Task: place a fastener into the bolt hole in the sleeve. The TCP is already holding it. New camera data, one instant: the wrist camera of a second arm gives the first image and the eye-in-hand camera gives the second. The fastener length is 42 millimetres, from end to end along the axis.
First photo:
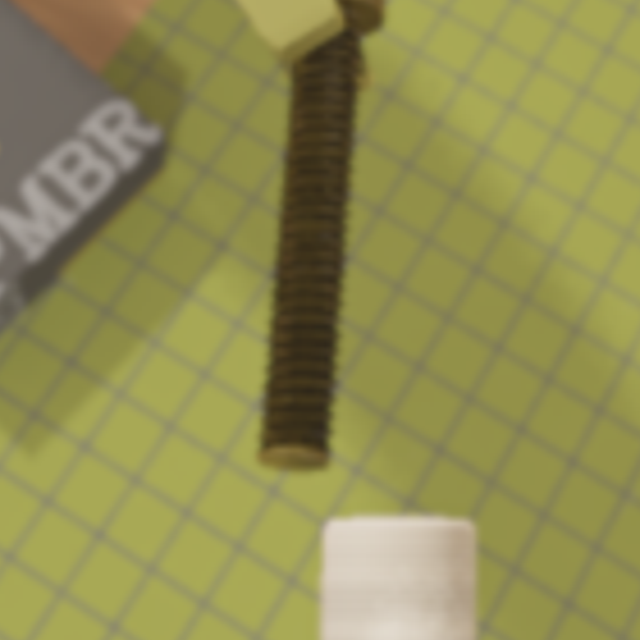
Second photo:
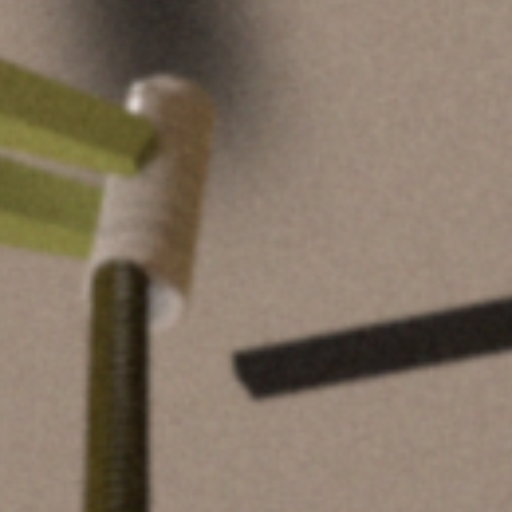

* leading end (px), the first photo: (293, 464)
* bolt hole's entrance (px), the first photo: (399, 522)
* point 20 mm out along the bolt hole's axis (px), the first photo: (402, 251)
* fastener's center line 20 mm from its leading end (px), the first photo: (314, 209)
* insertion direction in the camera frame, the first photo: [0.00, 0.92, -0.38]
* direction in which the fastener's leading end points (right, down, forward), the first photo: [-0.04, 0.86, -0.50]
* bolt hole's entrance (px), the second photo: (135, 300)
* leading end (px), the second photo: (120, 276)
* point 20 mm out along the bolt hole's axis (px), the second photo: (105, 464)
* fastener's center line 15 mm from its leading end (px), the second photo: (118, 403)
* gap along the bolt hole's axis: 4.1 mm
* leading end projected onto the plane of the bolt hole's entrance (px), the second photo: (126, 245)
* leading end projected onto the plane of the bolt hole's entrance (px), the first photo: (291, 523)
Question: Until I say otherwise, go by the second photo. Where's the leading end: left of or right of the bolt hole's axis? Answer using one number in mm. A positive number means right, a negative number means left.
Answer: -2.0
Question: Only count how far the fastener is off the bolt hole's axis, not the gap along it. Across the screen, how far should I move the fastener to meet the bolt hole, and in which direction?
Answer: 2.0 mm to the right
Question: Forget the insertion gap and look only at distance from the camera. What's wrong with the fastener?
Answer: Too close to the camera.
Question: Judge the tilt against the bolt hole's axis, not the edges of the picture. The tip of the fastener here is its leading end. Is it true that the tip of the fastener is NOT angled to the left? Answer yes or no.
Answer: no
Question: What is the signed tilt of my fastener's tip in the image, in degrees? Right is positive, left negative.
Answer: -8.1°
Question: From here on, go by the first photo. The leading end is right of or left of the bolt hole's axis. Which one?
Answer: left
